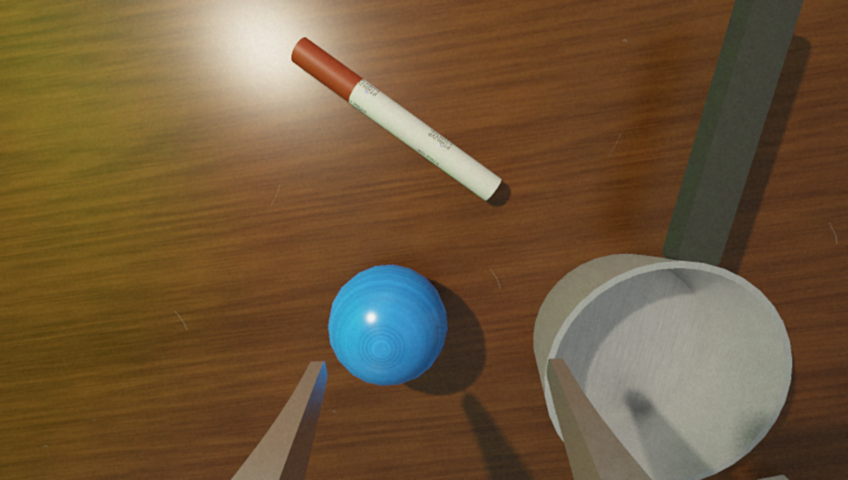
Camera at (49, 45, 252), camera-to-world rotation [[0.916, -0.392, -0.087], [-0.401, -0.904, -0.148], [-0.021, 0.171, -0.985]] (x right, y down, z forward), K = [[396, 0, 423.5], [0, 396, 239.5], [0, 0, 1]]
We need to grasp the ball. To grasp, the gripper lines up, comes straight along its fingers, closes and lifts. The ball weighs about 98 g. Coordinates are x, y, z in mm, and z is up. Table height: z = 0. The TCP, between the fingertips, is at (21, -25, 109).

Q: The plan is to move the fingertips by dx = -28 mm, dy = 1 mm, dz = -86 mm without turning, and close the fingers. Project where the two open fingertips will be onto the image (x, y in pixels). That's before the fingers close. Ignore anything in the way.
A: (320, 314) and (462, 312)

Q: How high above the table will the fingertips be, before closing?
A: 23 mm

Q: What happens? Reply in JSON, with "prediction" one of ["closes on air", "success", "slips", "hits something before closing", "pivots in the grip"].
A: {"prediction": "success"}
